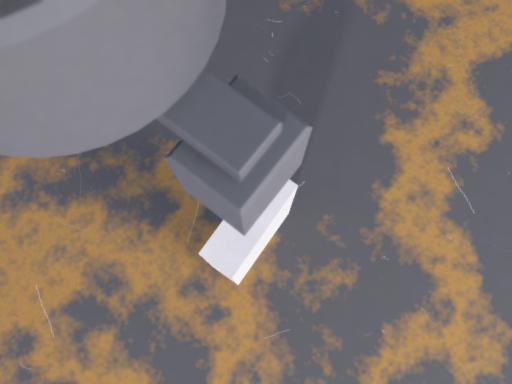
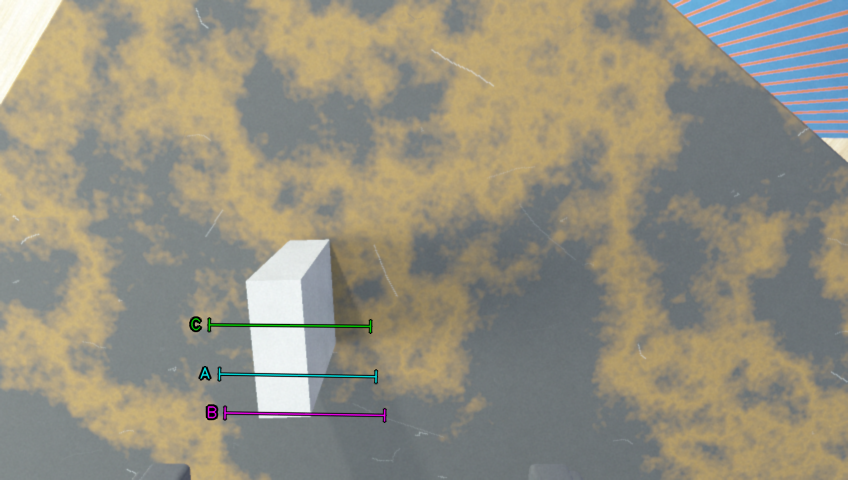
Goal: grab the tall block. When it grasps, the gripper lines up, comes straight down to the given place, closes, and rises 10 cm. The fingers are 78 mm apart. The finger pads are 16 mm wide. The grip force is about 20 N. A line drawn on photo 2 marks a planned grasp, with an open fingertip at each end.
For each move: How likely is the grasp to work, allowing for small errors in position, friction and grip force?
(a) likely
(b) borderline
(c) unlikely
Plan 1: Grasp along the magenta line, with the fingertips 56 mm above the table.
c
